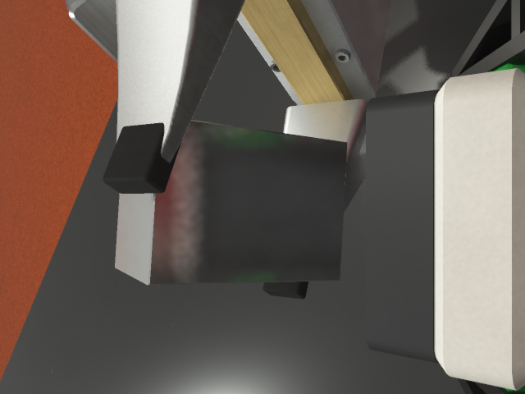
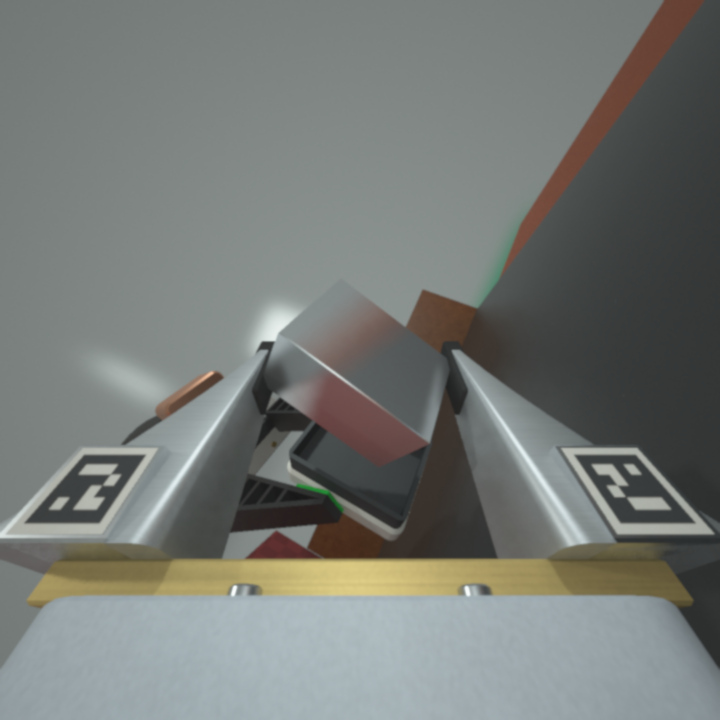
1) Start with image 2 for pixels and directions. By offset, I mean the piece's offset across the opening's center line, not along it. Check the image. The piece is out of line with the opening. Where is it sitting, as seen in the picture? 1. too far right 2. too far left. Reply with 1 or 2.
2

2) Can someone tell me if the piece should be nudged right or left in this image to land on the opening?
It should be nudged right.

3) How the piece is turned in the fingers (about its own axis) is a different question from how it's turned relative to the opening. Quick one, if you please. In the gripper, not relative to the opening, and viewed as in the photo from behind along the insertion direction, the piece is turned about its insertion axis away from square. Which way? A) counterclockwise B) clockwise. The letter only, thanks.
B

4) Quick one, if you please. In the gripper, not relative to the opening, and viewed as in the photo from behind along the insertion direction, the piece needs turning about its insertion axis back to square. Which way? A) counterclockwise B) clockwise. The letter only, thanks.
A

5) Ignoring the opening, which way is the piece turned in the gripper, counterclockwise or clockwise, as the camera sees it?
It's turned clockwise in the gripper.

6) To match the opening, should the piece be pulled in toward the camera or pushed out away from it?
Pulled in

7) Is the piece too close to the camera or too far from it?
Too far

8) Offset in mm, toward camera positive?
-1.9 mm

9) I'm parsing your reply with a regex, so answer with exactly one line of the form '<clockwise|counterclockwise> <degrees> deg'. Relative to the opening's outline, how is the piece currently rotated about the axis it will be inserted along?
counterclockwise 3 deg

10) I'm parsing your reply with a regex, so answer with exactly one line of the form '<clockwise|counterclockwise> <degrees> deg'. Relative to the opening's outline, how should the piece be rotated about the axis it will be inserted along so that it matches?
clockwise 3 deg

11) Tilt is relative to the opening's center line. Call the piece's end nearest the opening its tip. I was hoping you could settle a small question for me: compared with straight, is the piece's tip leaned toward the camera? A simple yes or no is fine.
No

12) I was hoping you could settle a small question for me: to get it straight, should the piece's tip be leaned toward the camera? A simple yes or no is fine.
Yes

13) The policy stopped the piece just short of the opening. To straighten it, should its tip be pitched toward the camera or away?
Its tip should be pitched toward the camera.

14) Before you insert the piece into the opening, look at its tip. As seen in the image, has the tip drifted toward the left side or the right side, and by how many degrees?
The left side, 21 degrees

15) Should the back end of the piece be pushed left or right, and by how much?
Left, 21°
